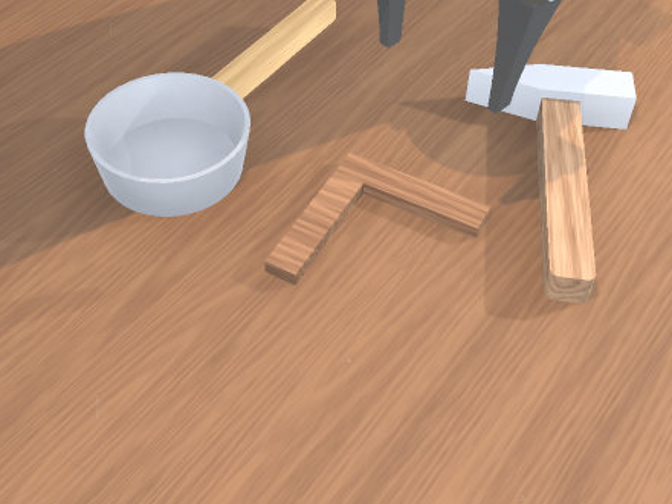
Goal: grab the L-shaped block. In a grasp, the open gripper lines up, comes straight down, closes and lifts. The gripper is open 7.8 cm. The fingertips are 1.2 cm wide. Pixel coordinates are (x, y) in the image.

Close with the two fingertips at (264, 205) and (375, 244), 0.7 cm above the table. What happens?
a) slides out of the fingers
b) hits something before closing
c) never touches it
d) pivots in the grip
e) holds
e
